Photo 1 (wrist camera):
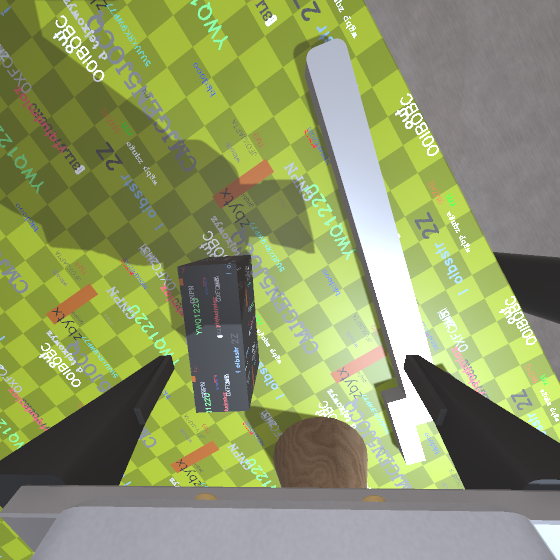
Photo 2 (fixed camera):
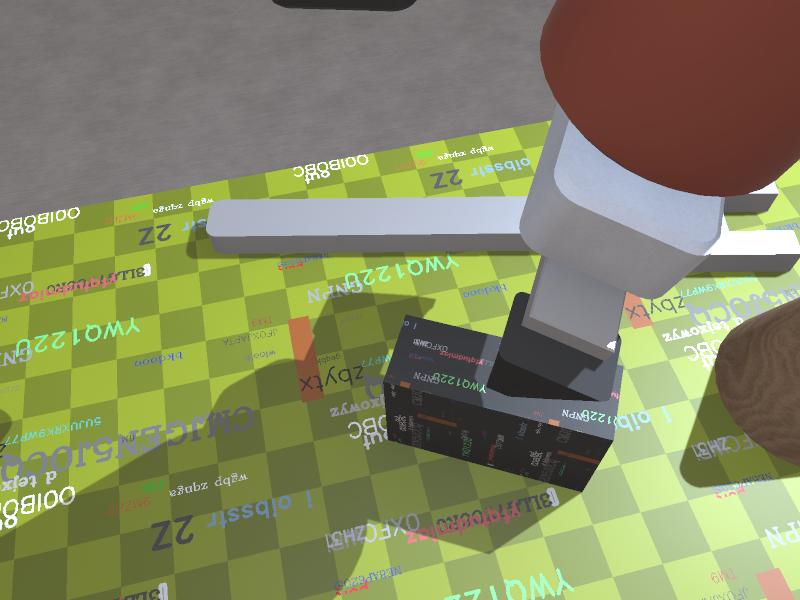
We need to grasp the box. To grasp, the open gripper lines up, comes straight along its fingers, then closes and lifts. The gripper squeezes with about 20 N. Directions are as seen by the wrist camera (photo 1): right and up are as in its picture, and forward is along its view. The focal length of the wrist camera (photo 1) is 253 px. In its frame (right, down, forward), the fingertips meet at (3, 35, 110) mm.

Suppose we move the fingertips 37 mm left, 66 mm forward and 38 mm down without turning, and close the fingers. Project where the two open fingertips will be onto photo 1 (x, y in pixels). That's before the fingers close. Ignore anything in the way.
(160, 385) and (303, 385)

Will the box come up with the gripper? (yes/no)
no
